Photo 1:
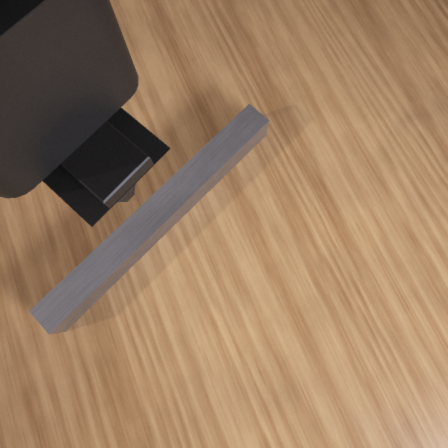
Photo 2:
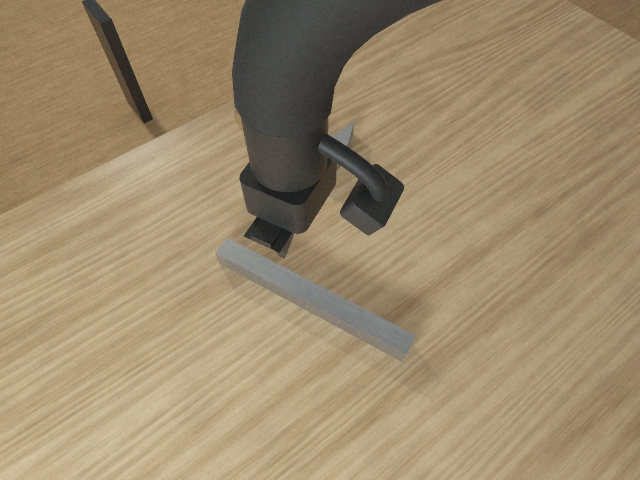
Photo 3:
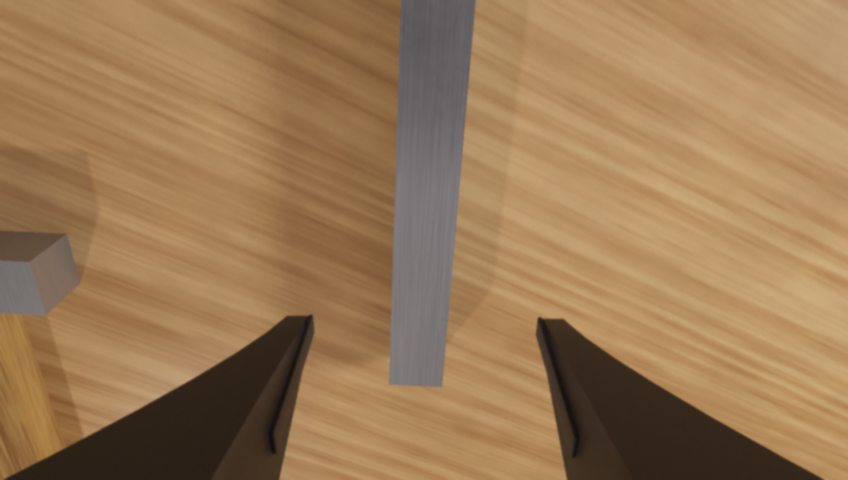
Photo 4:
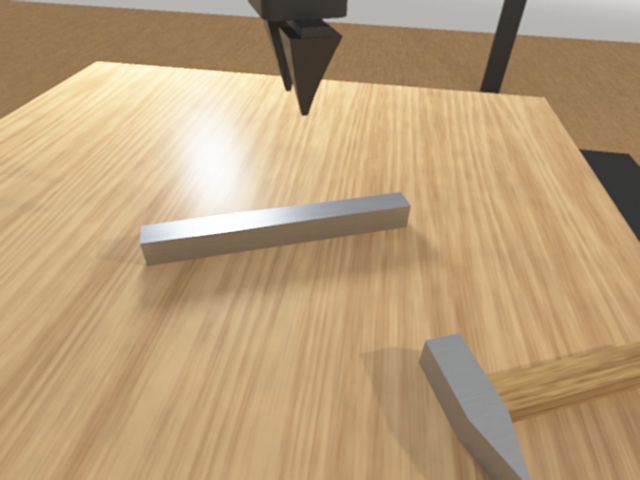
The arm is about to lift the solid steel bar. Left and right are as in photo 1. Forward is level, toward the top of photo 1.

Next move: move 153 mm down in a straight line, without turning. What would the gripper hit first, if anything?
The table
